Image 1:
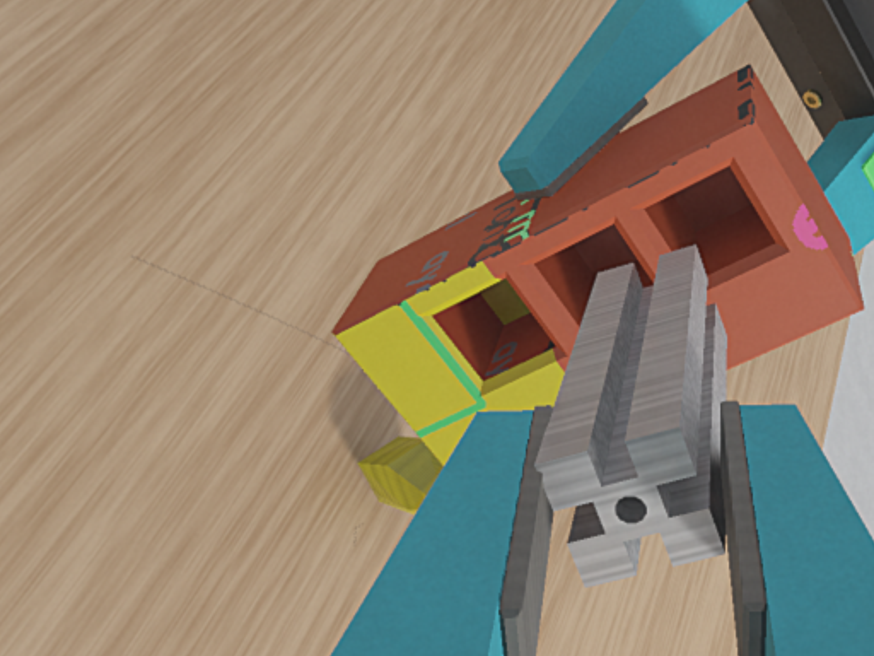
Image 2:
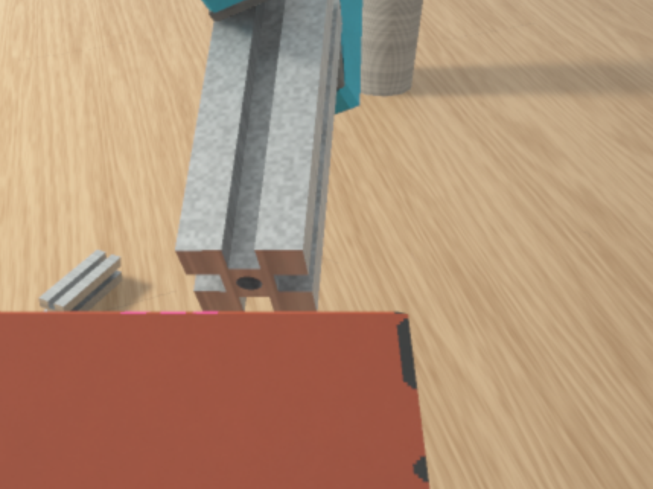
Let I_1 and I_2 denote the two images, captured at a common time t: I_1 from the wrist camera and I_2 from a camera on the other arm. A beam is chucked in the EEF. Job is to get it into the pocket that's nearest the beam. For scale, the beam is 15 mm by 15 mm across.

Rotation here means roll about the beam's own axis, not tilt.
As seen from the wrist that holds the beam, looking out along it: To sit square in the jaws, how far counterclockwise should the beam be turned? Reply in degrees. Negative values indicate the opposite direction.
-17
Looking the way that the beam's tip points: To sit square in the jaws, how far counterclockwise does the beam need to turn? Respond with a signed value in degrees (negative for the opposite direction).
-17
